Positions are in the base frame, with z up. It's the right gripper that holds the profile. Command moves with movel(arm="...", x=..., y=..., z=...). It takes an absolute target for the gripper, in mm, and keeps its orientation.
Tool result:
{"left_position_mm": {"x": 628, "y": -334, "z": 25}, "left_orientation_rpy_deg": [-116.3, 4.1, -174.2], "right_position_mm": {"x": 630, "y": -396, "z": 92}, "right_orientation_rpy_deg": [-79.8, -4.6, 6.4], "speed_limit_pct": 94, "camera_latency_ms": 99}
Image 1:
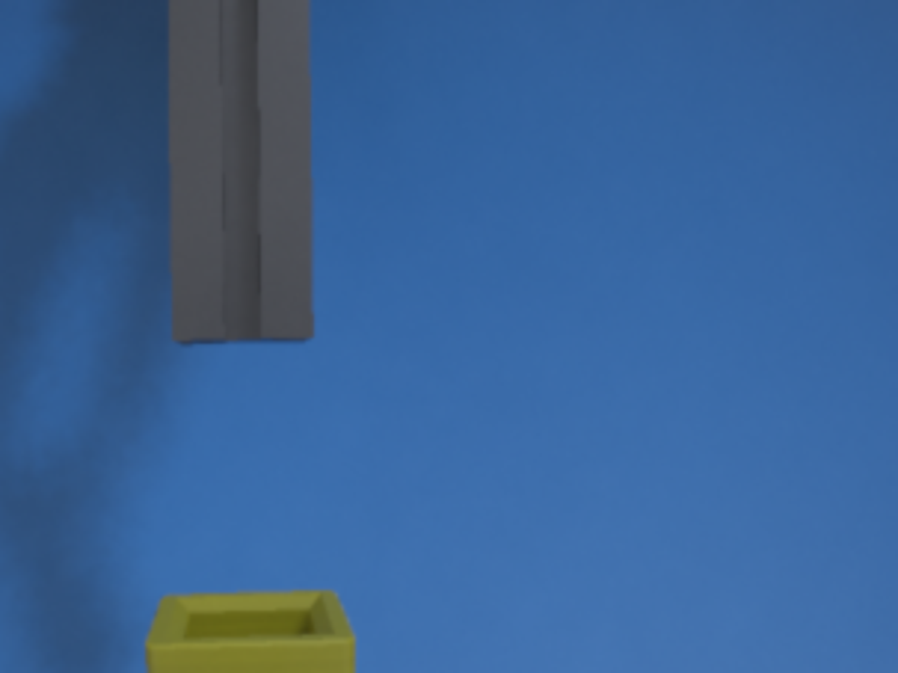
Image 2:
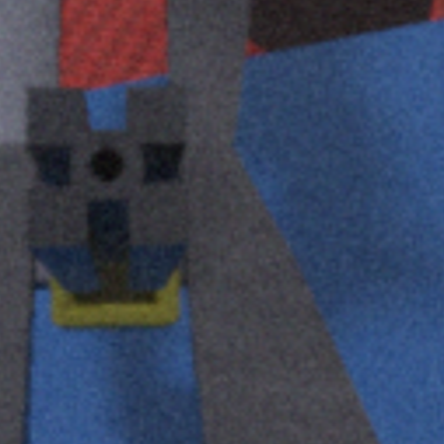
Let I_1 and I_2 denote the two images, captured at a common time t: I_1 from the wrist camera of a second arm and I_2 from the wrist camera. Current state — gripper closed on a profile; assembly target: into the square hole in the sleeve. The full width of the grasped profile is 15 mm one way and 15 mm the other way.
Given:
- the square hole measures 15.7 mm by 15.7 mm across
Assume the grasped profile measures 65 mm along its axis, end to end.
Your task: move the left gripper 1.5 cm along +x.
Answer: movel(arm="left", x=643, y=-334, z=25)
